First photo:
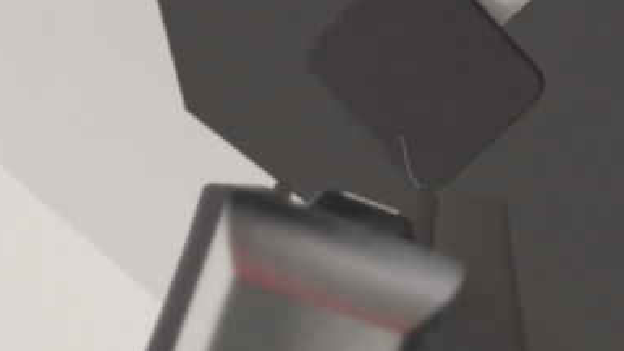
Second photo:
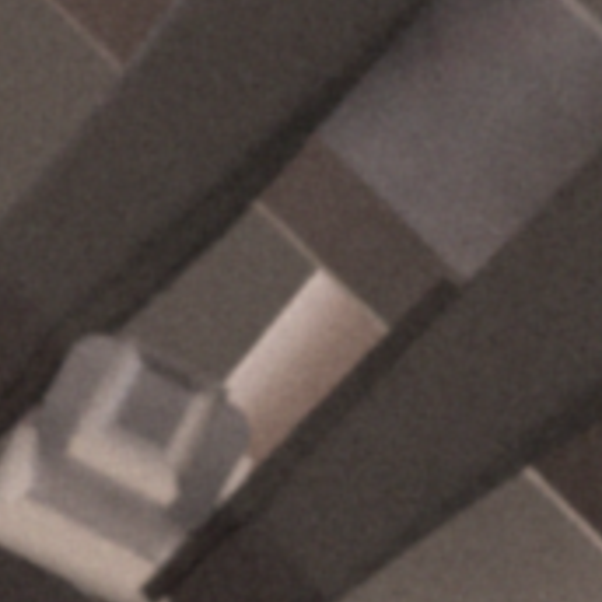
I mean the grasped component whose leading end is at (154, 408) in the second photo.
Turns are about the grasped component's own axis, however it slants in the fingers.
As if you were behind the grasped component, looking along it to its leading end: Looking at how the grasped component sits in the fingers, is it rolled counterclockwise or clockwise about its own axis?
clockwise
